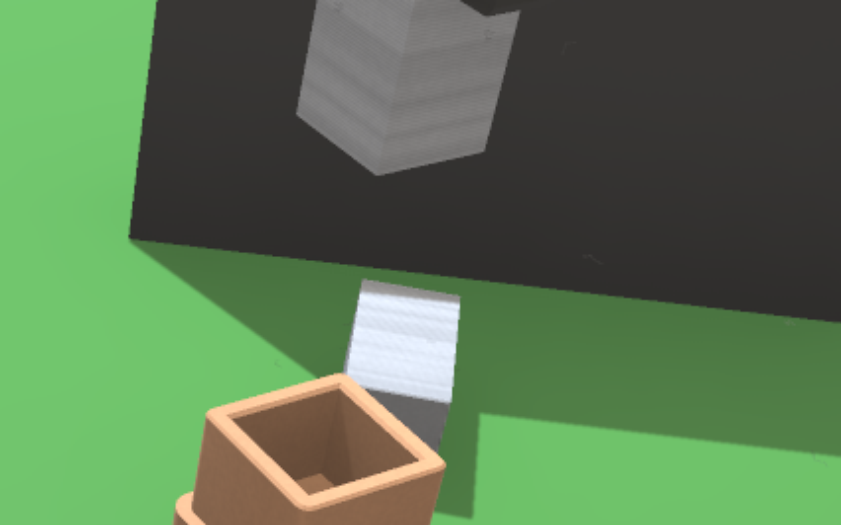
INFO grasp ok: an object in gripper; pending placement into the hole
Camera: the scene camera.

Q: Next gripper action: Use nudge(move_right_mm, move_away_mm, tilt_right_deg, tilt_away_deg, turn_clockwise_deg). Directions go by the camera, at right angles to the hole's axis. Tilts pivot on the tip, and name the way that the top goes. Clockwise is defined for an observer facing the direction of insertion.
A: nudge(0.1, 0.1, 0, 0, 0)
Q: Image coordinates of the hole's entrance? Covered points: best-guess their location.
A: (325, 436)
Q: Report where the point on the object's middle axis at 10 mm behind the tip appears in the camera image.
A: (407, 48)
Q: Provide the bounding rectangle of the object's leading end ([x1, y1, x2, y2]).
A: [295, 95, 483, 177]
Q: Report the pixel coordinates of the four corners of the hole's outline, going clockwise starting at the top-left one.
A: (231, 416), (339, 385), (420, 457), (309, 492)
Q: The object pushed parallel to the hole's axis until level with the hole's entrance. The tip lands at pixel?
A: (324, 437)
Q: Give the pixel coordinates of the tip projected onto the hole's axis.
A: (389, 134)
